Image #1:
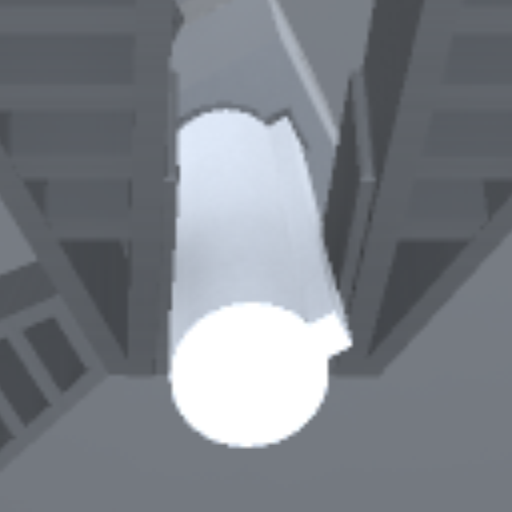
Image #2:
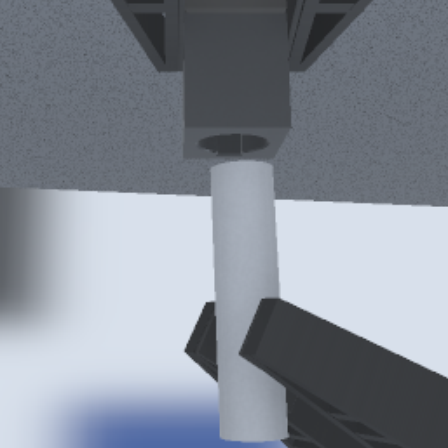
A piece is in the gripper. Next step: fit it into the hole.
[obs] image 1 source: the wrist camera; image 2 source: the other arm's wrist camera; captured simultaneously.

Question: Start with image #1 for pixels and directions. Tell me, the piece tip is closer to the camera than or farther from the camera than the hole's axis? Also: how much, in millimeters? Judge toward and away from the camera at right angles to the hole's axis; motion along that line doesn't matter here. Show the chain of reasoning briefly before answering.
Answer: Image #1: tip at [223, 168], hole at [221, 171]
Image #2: tip at [241, 168], hole at [232, 144]
Let g be the gap along the axis, d the offset away from image #1's camera, and s the offset to the right in image #1
s ≈ 0.3 mm
In image #1 it looks -0.2 mm out along the axis: 0.34 g + 0.94 d = -0.2
In image #2 it looks 5.0 mm out along the axis: 0.96 g - 0.11 d + 0.24 s = 5.0
Solving: g = 4.9 mm, d = -2.0 mm
Final answer: closer, 2.0 mm

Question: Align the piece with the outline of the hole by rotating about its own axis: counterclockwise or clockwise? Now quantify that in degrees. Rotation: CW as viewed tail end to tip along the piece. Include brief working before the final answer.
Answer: Across its tip, its midline runs from [164, 201] to [284, 134]
Matched to the hole, that would run from [163, 200] to [285, 135]
So it's rolled about 1° counterclockwise
Final answer: clockwise, 1°

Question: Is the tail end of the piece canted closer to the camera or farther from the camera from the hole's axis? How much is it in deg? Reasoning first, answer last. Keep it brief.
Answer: If it were straight, the piece would be seen about 20° from end-on
It's seen about 18° from end-on
Its tail end leans 20 - 18 = 2° closer to the camera, so its tip points farther from the camera
Final answer: closer, 2°
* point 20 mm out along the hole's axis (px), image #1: [231, 238]
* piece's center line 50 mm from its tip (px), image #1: [248, 365]
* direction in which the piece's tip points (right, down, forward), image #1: [0.04, -0.52, 0.86]
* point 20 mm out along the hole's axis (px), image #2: [234, 241]
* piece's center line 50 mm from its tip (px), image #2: [253, 425]
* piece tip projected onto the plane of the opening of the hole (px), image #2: [240, 145]
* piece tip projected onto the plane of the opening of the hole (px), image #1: [221, 153]
